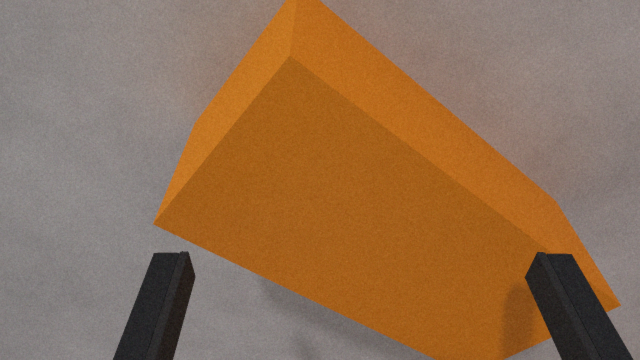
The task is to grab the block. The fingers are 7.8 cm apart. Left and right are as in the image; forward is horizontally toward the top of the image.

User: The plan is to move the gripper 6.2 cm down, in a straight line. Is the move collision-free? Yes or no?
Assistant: No
